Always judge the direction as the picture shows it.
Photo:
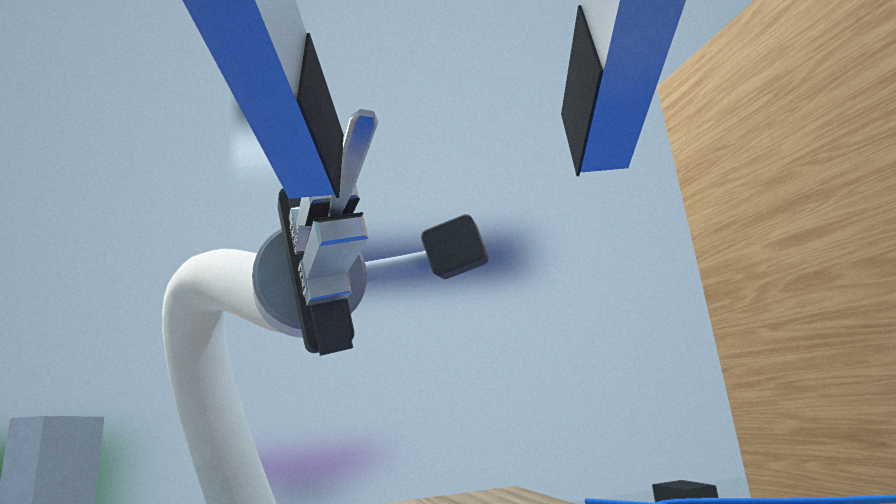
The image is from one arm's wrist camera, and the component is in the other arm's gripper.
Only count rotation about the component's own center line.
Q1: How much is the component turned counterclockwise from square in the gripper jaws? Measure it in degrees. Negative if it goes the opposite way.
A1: -15
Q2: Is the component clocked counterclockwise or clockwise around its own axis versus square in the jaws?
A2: Clockwise
